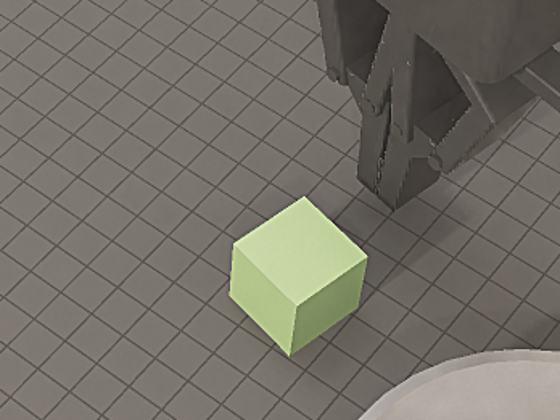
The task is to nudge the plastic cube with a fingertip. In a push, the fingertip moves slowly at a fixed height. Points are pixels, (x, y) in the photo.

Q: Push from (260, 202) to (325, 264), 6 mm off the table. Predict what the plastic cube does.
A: It slides, and turns clockwise by about 40° (seen from above).
